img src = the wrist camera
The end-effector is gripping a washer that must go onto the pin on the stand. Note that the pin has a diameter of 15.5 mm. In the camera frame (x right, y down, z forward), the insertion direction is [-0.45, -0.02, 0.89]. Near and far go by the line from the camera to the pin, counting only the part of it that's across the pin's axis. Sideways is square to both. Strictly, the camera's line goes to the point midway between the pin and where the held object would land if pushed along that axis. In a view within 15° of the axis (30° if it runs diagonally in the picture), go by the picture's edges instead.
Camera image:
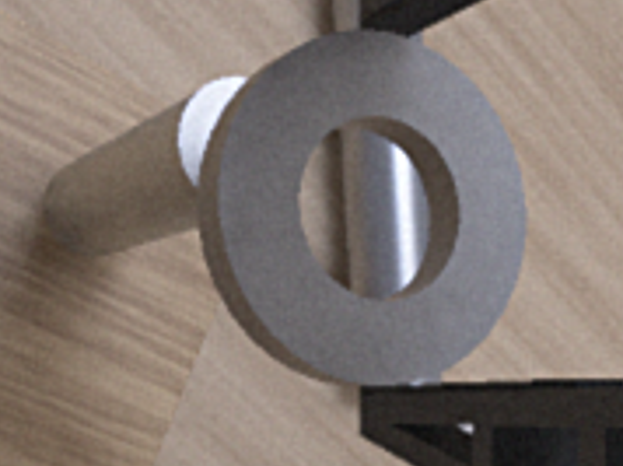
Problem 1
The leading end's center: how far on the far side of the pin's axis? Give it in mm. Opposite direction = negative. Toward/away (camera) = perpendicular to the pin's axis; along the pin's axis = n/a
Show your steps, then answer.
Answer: Leading end at [354, 216], pin at [242, 145]
Gap along the axis ≈ 29.9 mm
Pushed straight on, it lands at [235, 245]
Its miss has a component of 38.1 px towards the camera
Scale that way ≈ 7.87 px/mm
Offset = 38.1 / 7.87 = 4.8 mm
Answer: -4.8
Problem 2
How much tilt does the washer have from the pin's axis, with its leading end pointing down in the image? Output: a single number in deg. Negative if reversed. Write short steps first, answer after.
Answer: Leading end at [354, 216]
10 mm back along its center line: [408, 201]
If it were straight, that would be at [406, 203]
The difference has a component of 1.6 px up in the image
At about 11.37 px/mm, that's 1.6 / 11.37 = 0.1 mm
Its rear end leans asin(0.1 / 10) = 1° that way, so its leading end points down in the image
Answer: 1
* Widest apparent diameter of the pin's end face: 136 px
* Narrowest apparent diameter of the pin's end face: 120 px
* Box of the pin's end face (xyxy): [179, 78, 302, 211]
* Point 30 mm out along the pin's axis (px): [362, 94]
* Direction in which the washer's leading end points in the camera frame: [-0.48, 0.00, 0.88]
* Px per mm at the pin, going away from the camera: 7.8
